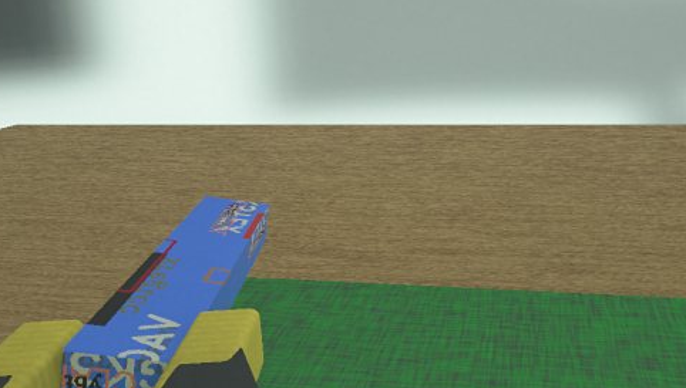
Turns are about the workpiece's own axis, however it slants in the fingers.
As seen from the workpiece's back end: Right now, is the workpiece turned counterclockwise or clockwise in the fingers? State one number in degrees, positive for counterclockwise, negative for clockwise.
-11
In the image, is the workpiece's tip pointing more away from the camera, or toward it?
away
